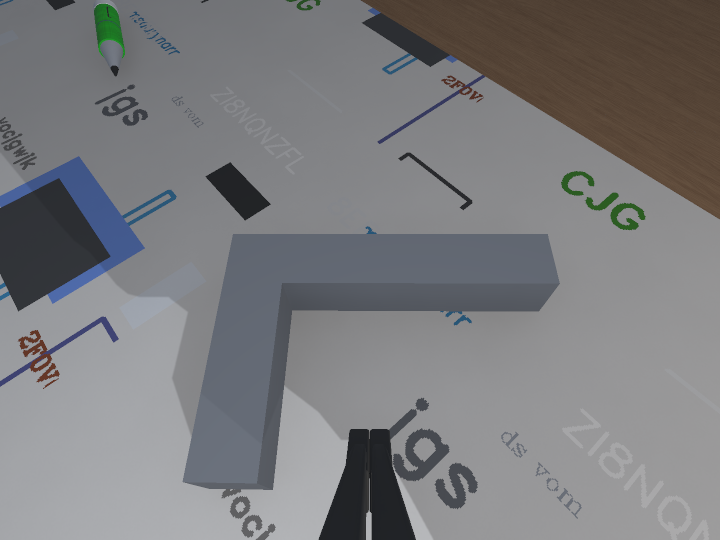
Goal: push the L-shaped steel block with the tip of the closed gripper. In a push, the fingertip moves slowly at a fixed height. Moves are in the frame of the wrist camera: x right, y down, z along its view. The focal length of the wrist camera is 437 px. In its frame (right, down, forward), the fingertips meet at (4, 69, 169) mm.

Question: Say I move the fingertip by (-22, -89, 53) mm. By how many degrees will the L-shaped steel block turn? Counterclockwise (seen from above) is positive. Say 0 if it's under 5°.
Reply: 0
